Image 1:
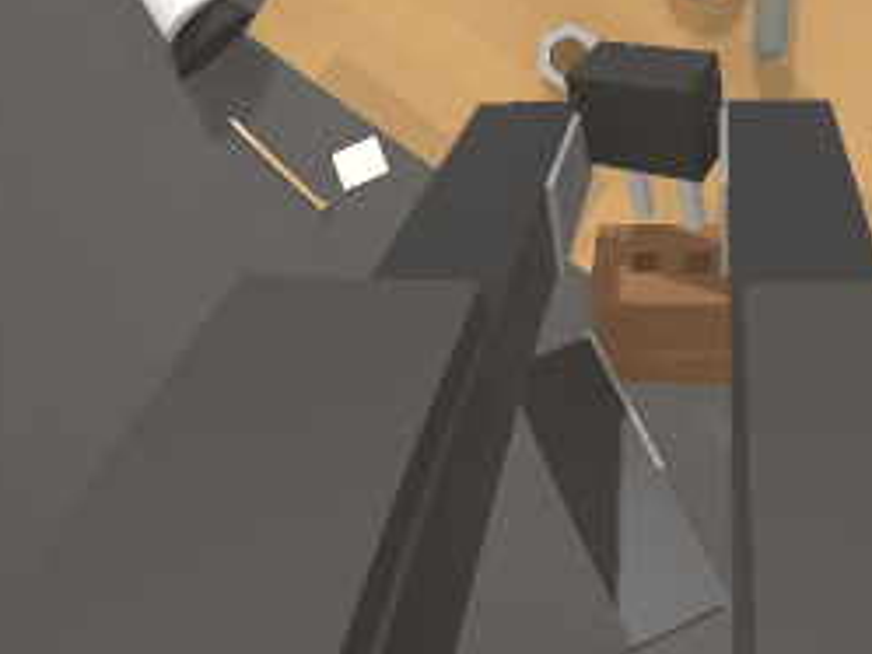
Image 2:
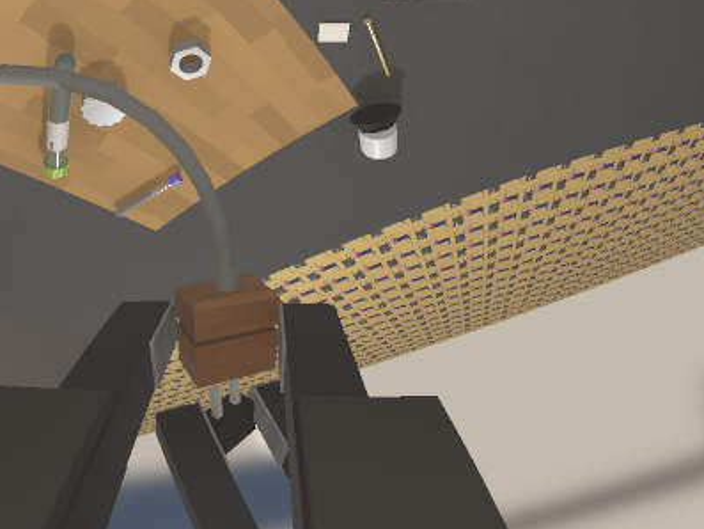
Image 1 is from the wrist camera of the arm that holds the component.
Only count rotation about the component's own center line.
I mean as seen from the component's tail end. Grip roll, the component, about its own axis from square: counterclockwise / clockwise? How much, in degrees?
22° clockwise
